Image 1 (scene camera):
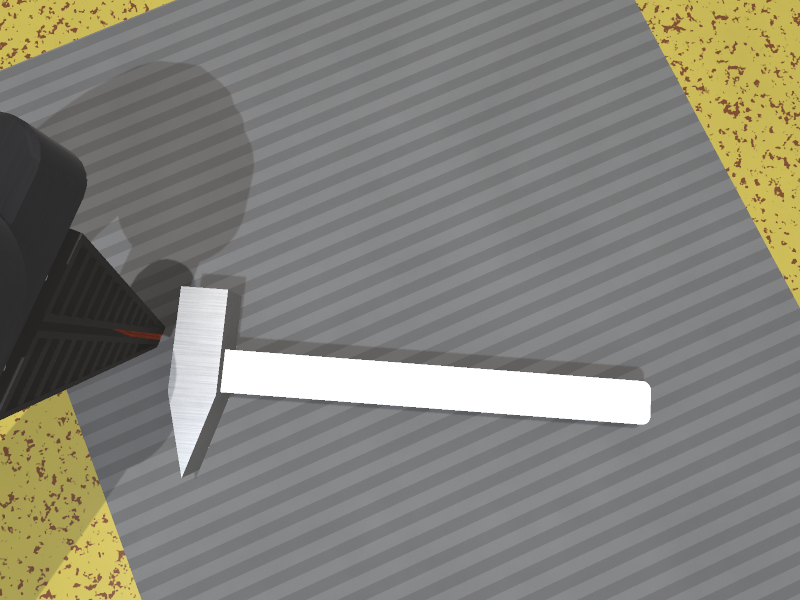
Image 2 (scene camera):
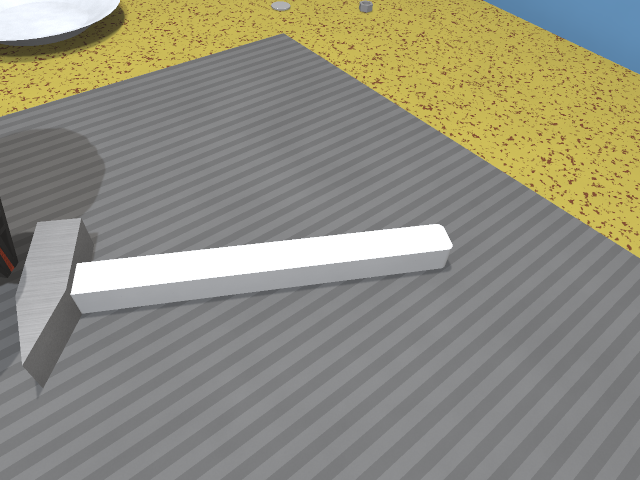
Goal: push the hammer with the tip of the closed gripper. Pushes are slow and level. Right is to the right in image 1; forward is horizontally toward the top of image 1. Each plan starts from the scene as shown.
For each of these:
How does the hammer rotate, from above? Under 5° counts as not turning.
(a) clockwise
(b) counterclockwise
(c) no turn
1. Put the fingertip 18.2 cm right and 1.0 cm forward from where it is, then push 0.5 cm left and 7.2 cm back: a
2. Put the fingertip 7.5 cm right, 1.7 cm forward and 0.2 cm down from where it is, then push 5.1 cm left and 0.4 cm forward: b
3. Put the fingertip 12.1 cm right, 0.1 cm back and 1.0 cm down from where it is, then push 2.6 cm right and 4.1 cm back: a
